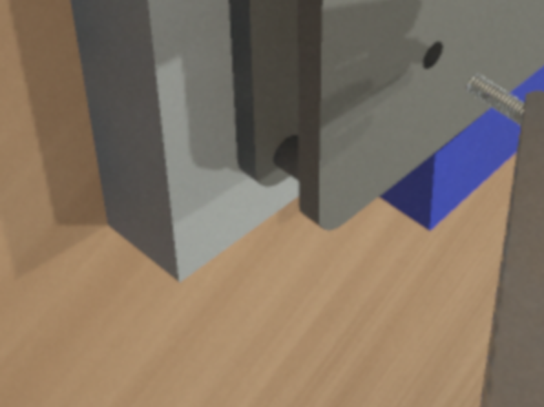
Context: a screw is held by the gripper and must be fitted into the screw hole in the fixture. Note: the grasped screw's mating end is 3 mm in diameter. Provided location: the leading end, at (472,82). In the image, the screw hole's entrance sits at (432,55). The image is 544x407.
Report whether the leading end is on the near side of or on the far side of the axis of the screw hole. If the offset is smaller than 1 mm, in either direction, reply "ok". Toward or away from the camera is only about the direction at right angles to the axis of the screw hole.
far side

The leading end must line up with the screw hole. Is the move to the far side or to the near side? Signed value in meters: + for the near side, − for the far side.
0.0014
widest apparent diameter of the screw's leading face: 22 px
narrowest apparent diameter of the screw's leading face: 9 px
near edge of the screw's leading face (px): (468,80)
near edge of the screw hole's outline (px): (426,51)
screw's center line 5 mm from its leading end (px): (501,100)
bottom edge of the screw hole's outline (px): (424,69)
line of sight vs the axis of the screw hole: 62°
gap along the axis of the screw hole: 0.0066 m
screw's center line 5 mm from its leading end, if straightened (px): (501,99)
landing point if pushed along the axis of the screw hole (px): (435,60)
